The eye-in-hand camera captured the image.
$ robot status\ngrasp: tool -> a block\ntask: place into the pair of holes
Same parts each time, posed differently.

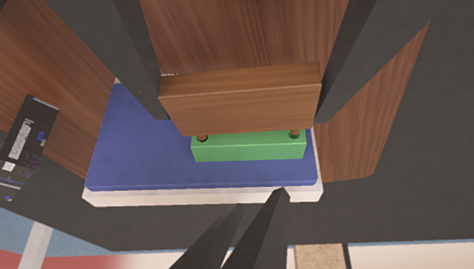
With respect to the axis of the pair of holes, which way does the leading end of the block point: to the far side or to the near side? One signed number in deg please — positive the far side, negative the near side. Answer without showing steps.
6
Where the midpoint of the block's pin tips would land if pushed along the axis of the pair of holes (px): [247, 136]

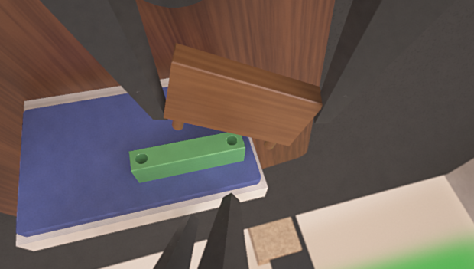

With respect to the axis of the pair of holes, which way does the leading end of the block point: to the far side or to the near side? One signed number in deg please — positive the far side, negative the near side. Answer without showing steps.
-2
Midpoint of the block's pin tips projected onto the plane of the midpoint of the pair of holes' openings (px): [224, 144]

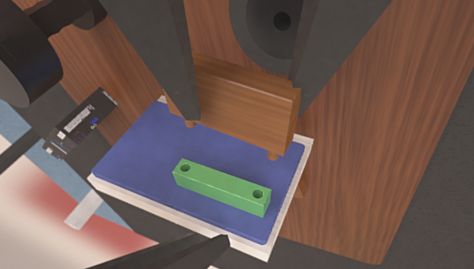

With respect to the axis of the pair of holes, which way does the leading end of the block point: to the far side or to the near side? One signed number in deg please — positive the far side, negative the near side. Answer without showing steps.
0
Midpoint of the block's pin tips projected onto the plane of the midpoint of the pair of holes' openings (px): [233, 173]

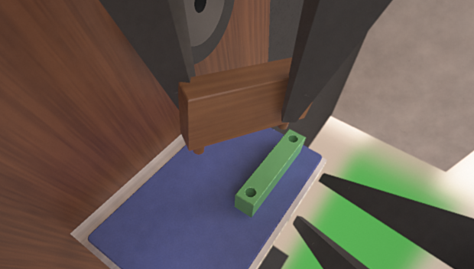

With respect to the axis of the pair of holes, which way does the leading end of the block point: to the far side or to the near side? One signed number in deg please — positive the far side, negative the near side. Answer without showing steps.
2
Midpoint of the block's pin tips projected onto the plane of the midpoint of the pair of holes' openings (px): [240, 163]

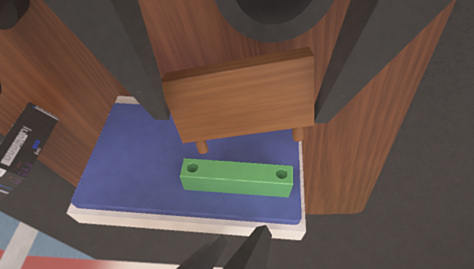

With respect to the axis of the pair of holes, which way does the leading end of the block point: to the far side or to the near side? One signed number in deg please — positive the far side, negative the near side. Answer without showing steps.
-16
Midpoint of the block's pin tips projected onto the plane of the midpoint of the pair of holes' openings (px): [248, 161]

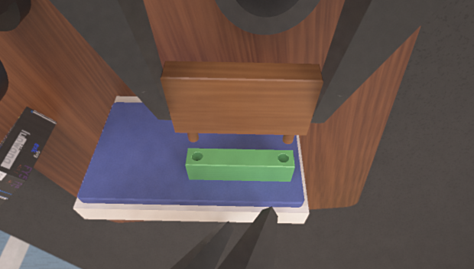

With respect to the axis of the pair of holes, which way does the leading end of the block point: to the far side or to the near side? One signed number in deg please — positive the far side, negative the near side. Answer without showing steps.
0
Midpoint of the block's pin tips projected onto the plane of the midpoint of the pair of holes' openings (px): [240, 157]

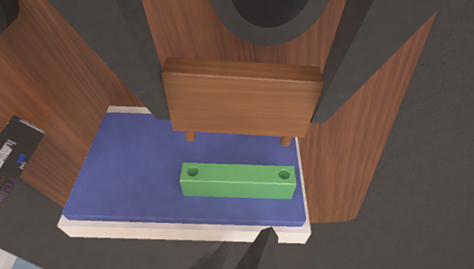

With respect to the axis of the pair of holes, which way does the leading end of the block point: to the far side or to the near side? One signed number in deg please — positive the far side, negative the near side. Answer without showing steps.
0
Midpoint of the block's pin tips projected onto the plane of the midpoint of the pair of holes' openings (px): [237, 155]

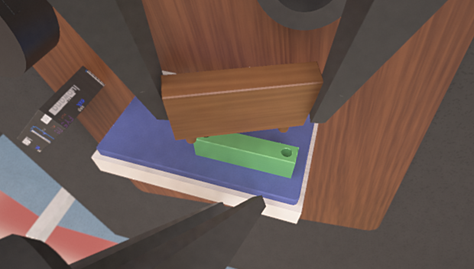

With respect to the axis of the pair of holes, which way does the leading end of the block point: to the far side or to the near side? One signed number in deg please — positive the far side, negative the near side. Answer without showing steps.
11
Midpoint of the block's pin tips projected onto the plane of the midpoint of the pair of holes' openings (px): [237, 150]
